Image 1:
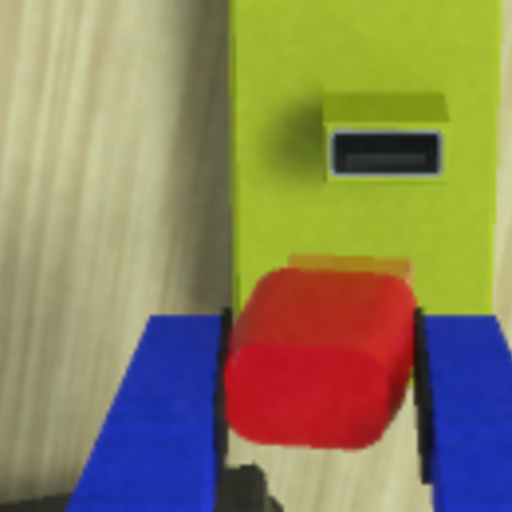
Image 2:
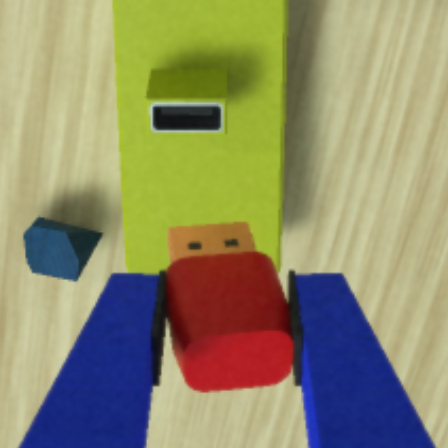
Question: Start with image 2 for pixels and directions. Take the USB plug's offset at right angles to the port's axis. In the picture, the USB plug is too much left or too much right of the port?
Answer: Too much right
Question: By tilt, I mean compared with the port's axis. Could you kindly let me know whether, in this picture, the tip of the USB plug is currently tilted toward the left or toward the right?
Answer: The tip is tilted toward the left.
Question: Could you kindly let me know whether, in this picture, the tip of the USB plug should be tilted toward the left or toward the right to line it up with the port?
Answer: The tip should be tilted toward the right.
